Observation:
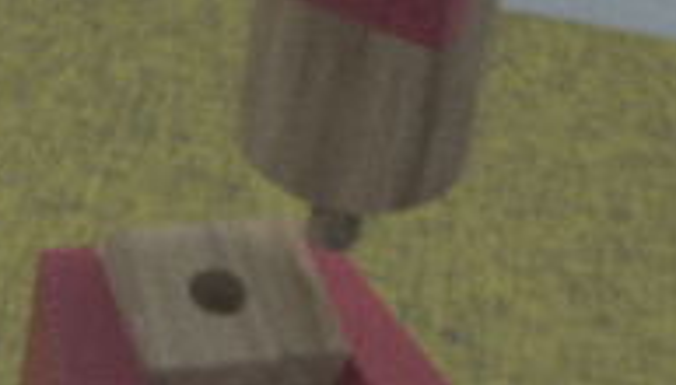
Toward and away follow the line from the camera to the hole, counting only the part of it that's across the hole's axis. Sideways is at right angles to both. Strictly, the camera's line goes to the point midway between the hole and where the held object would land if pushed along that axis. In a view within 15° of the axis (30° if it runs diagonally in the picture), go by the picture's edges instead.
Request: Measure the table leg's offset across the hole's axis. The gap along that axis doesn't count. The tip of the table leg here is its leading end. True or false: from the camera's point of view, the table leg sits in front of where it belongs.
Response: False
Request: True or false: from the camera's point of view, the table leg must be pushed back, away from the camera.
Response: False
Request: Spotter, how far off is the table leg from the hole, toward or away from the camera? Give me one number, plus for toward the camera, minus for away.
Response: -7.7 mm
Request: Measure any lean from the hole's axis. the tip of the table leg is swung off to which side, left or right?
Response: right
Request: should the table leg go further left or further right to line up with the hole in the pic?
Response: further left
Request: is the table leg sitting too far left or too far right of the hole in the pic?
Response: too far right
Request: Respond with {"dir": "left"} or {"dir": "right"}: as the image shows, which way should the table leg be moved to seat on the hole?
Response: {"dir": "left"}
